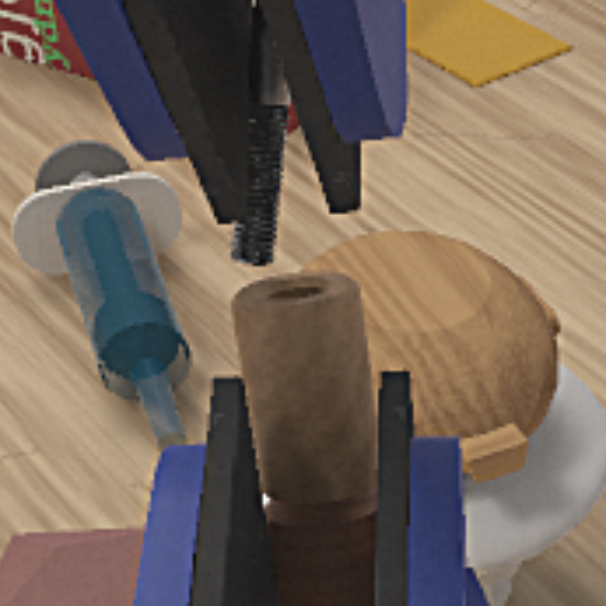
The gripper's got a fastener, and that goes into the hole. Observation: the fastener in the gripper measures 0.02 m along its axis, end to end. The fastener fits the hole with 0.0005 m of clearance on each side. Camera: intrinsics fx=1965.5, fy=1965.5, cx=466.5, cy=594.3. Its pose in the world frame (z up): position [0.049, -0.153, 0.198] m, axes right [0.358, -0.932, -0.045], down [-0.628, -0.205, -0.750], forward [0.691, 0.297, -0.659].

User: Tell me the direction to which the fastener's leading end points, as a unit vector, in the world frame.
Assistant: [-0.33, 0.07, -0.94]
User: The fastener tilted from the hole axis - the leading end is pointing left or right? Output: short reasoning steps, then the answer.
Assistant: Leading end at (252, 259)
10 mm back along its center line: (266, 106)
If it were straight, that would be at (227, 106)
The difference has a component of 38.5 px right
At about 15.81 px/mm, that's 38.5 / 15.81 = 2.4 mm
Its tail end leans asin(2.4 / 10) = 14° that way, so its leading end points left
Answer: Left
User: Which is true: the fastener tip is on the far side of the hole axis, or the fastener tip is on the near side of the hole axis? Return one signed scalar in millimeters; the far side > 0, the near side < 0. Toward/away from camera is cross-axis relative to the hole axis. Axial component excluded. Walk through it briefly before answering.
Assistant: Leading end at (252, 259), hole at (294, 288)
Gap along the axis ≈ 1.5 mm
Pushed straight in, it lands at (255, 282)
Its miss has a component of 11.7 px to the far side
Scale that way ≈ 4.1 px/mm
Offset = 11.7 / 4.1 = 2.9 mm
Answer: 2.9
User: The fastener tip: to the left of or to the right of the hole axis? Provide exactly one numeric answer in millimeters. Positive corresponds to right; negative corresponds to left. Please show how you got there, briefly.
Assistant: Leading end at (252, 259), hole at (294, 288)
Gap along the axis ≈ 1.5 mm
Pushed straight in, it lands at (255, 282)
Its miss has a component of 37.4 px left
Scale that way ≈ 15.36 px/mm
Offset = 37.4 / 15.36 = 2.4 mm
Answer: -2.4
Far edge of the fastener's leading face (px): (251, 253)
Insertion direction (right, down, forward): [0.11, 0.90, 0.42]
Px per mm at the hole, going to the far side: 4.2
